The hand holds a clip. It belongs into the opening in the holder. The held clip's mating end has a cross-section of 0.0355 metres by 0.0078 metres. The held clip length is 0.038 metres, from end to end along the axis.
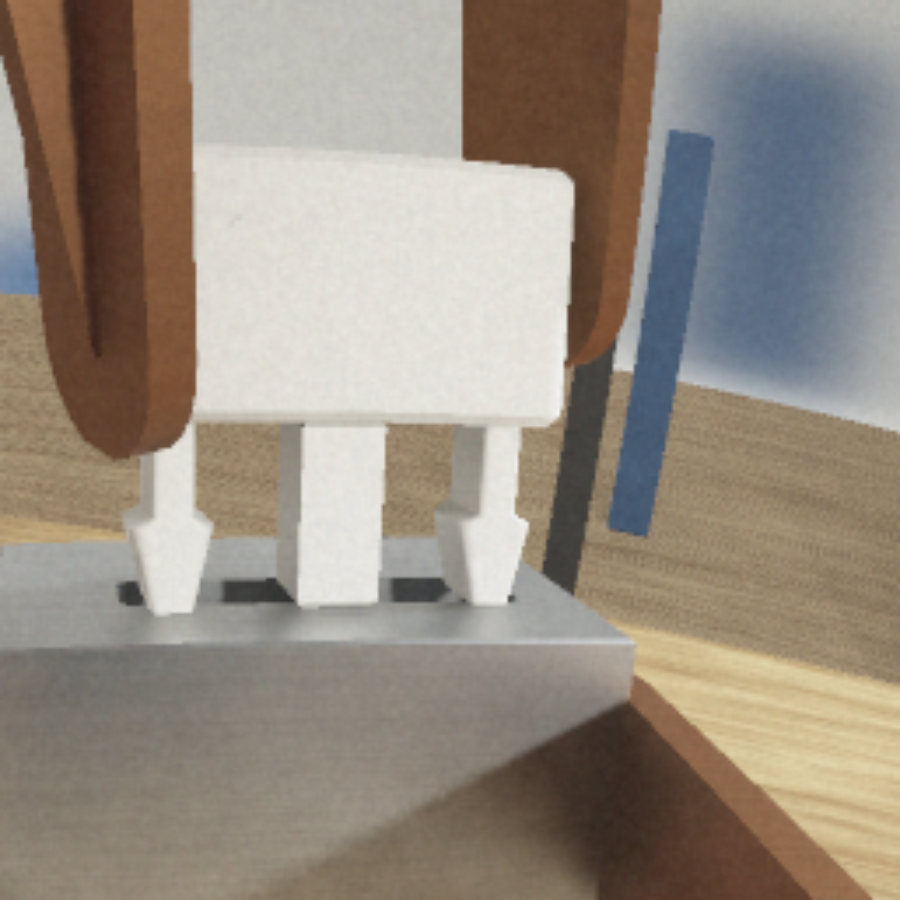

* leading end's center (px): (325, 595)
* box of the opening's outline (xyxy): [115, 578, 521, 606]
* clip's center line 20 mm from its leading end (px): (334, 370)
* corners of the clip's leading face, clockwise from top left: (139, 590), (476, 581), (509, 604), (152, 614)
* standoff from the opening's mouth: 0.2 mm
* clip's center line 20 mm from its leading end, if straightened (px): (333, 370)
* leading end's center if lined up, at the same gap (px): (318, 587)
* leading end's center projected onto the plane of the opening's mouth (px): (325, 597)
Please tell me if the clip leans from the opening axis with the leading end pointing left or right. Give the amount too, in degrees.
0 degrees
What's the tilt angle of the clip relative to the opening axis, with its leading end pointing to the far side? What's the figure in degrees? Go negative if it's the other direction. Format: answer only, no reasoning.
0
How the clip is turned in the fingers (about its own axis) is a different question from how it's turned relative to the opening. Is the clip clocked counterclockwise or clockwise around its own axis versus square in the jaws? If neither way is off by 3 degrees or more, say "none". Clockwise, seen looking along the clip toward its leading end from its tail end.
clockwise
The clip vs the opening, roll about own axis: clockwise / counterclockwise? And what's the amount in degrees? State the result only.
3 degrees counterclockwise
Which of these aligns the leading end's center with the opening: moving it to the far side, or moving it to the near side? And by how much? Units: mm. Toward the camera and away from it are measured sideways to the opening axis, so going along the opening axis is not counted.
2.6 mm to the far side
